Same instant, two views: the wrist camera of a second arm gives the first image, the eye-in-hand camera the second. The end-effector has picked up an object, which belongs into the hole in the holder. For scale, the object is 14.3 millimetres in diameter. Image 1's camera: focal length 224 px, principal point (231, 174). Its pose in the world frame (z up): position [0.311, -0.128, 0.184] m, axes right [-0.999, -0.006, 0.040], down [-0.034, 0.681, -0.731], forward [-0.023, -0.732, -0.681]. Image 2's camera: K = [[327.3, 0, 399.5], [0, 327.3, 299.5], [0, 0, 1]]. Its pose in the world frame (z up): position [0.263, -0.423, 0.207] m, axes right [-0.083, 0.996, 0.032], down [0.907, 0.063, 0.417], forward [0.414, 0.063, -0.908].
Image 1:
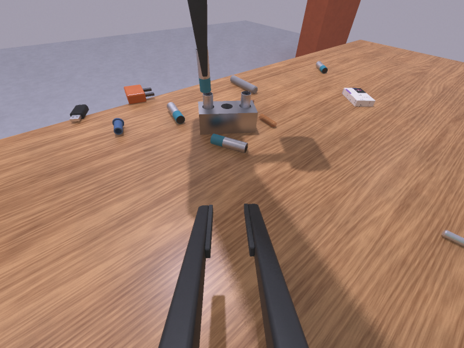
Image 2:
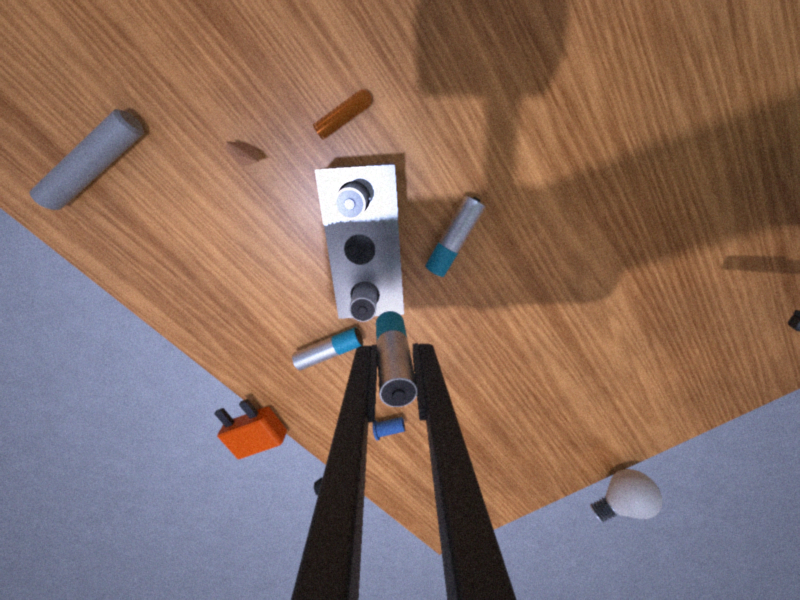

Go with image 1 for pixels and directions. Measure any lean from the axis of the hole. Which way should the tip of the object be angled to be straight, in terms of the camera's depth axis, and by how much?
Toward the camera, 4°

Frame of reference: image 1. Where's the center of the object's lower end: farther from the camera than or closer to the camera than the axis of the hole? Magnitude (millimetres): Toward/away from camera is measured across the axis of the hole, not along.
Closer, 16.7 mm

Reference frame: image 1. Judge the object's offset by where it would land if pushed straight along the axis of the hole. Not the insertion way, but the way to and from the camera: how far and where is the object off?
16.7 mm too close to the camera

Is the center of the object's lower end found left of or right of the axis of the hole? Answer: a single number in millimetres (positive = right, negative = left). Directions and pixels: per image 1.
-29.1

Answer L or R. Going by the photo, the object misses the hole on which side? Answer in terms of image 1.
L
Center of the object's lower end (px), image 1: (205, 90)
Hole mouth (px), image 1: (226, 106)
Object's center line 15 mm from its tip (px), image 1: (204, 79)
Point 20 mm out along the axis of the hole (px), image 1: (227, 92)
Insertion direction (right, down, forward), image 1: [-0.04, 0.73, 0.68]
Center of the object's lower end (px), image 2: (389, 323)
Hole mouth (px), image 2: (359, 249)
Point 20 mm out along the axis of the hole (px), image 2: (356, 261)
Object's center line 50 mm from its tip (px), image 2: (398, 393)
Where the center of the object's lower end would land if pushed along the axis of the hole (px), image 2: (389, 298)
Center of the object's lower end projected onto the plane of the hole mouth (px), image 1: (206, 111)
